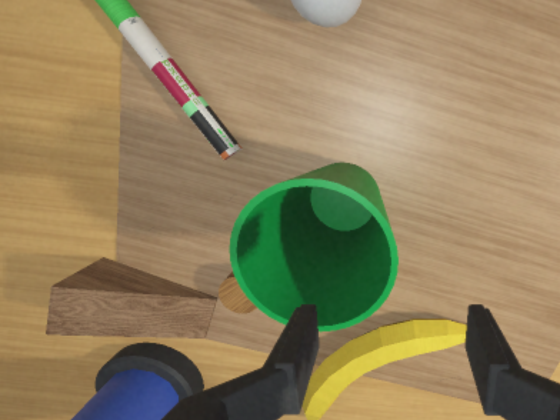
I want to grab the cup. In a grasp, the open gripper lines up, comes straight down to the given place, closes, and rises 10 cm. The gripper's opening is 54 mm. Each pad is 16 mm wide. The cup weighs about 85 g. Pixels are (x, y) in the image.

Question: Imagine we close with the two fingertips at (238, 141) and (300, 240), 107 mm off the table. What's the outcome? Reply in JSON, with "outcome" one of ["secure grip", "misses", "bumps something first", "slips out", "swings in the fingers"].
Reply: {"outcome": "secure grip"}
